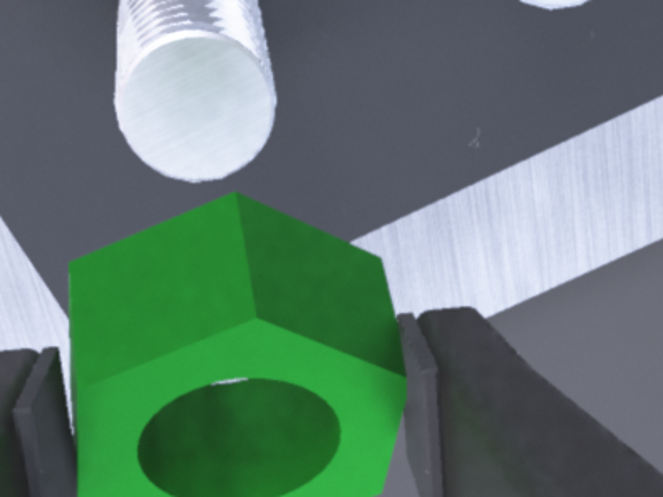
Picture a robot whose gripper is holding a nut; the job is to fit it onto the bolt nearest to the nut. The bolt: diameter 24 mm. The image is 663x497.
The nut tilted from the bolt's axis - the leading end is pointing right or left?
Left
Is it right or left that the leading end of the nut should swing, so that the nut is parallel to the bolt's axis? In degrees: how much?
Right, 2°
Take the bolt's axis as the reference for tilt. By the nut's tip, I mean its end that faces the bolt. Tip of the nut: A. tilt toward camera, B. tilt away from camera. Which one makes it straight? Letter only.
B
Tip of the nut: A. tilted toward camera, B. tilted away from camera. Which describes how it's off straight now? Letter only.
A
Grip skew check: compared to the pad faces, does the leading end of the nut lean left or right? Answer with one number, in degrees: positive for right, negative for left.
-3
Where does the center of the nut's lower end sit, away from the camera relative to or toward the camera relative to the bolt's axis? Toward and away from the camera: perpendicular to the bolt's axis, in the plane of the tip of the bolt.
Away
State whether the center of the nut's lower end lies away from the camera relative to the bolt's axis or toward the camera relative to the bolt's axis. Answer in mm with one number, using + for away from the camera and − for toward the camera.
+11.4
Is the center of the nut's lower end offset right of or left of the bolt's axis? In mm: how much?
Right, 0.7 mm
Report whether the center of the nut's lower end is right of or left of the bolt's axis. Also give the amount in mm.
Right, 0.7 mm
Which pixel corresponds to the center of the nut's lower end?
[221, 320]
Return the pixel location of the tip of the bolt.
[196, 109]
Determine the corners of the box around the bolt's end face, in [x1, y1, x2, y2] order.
[122, 36, 270, 178]
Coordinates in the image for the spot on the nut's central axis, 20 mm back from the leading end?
[239, 443]
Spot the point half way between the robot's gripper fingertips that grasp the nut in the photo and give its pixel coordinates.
[236, 401]
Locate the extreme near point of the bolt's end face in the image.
[190, 36]
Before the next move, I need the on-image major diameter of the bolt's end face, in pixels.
149 px
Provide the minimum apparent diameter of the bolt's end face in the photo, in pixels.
141 px
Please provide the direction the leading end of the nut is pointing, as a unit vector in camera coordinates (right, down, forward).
[-0.15, -0.80, 0.59]
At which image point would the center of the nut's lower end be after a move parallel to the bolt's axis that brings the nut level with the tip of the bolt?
[208, 181]
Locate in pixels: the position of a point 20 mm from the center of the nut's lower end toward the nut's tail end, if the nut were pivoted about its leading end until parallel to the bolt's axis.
[229, 404]
